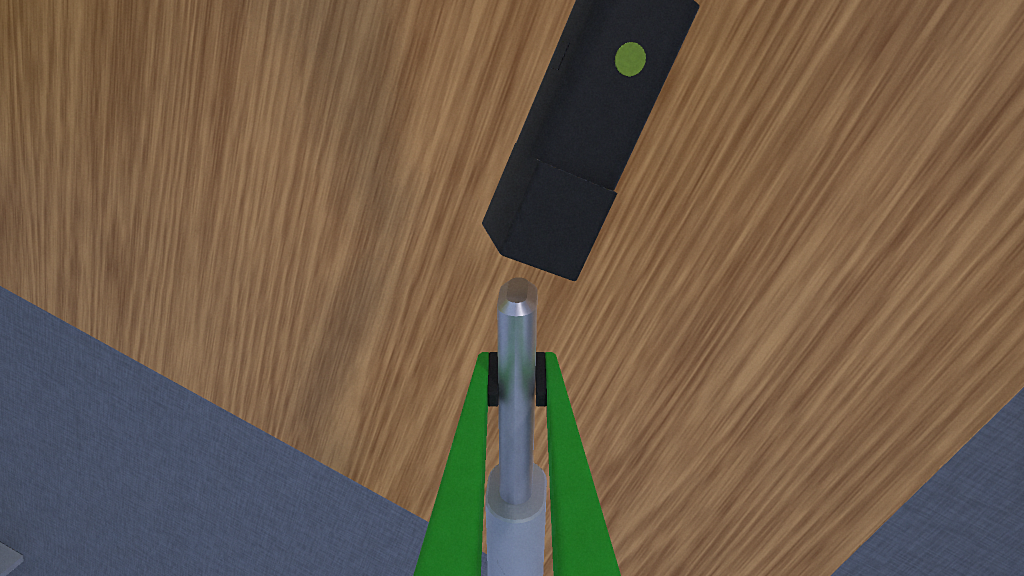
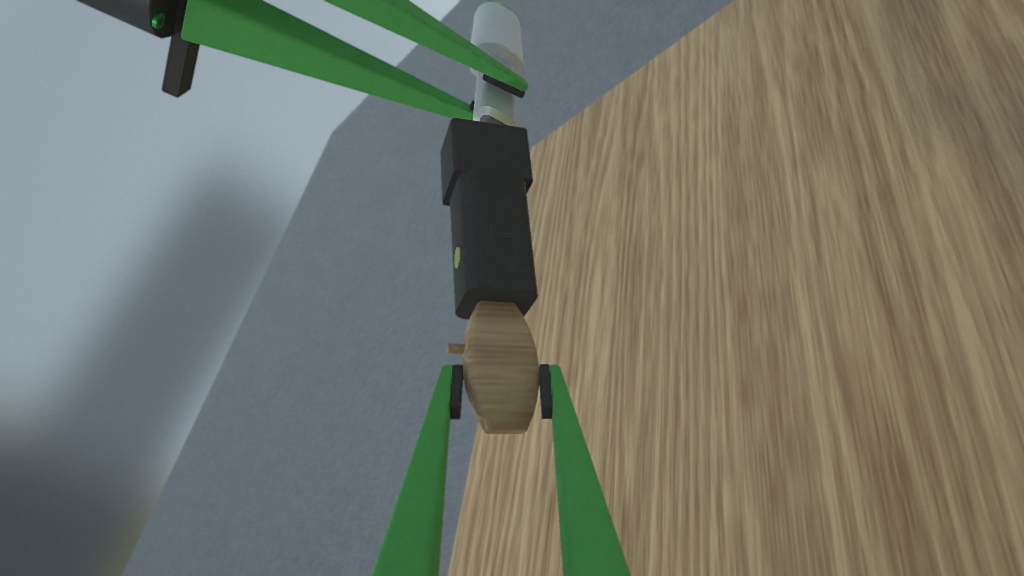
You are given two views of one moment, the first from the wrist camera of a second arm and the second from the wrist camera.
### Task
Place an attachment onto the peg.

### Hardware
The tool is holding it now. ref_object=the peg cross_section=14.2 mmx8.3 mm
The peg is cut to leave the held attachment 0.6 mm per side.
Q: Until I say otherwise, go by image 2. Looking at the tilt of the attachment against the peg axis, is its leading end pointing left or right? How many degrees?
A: 6 degrees left
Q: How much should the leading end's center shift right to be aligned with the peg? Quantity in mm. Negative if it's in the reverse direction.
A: 3.4
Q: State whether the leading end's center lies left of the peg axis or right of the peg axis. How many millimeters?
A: 3.4 mm left
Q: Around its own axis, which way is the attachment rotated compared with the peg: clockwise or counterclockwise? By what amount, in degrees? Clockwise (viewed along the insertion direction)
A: 14 degrees counterclockwise
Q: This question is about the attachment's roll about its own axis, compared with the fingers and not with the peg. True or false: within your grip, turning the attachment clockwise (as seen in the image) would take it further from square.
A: True
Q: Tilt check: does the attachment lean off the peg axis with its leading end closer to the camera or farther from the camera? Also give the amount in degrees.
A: 27 degrees closer
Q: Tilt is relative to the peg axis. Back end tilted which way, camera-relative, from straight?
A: Away from the camera.
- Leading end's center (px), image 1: (526, 251)
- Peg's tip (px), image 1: (517, 289)
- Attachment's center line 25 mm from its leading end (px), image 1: (577, 134)
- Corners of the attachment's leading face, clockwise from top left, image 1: (480, 223), (548, 248), (577, 283), (499, 255)
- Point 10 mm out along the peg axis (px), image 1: (517, 248)
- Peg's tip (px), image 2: (495, 126)
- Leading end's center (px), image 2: (483, 141)
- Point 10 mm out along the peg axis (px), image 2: (494, 138)
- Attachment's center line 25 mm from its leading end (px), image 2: (488, 212)
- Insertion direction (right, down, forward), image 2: [-0.02, -0.57, 0.82]
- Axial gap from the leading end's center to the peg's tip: 11.0 mm
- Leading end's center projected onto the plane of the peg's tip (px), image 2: (483, 127)
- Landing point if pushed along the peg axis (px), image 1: (525, 297)
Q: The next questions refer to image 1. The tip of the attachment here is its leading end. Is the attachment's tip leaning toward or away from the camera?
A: It's leaning toward the camera.
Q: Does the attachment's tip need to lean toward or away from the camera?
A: It needs to lean away from the camera.
